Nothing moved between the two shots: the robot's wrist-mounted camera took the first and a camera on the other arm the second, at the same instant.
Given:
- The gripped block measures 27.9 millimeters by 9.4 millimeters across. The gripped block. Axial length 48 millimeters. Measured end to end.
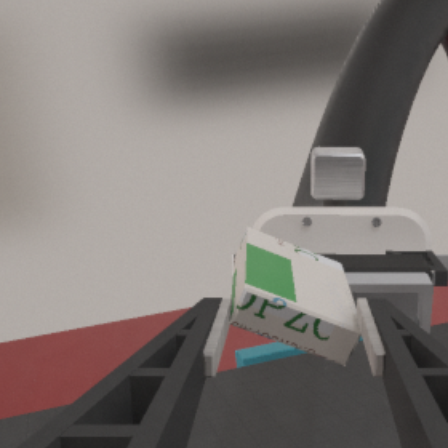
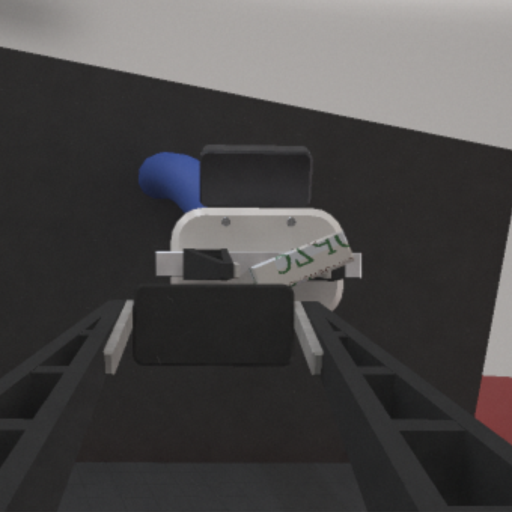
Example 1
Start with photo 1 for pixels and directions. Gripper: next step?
Tilt the gripped block's rear end 3 degrees left, pivoting on its tip. Turn it 23 degrees counterclockwise, as seen from its rear end. Move the gripped block 22.0 mm right and 20.5 mm away from the camera. Then slide it straight in.

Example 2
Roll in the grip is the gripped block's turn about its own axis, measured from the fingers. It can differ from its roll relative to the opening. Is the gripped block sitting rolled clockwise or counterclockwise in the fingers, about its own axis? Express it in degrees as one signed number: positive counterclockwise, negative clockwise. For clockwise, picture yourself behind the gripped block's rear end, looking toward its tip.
-23
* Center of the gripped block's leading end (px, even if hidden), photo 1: (288, 259)
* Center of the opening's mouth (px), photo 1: (372, 309)
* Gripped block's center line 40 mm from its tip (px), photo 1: (295, 315)
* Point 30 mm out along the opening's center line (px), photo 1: (384, 354)
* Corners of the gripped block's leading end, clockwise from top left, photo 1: (248, 229), (337, 264), (326, 288), (238, 255)
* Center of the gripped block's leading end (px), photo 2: (303, 263)
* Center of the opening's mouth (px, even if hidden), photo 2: (213, 324)
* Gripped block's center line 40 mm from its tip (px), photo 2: (282, 274)
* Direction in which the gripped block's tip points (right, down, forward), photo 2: [0.07, -0.01, -1.00]
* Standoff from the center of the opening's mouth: 5.0 mm
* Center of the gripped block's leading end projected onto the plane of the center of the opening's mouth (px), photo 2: (306, 262)
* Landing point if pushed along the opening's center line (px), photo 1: (288, 254)

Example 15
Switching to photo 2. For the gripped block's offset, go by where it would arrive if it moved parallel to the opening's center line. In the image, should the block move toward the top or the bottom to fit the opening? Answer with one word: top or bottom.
bottom
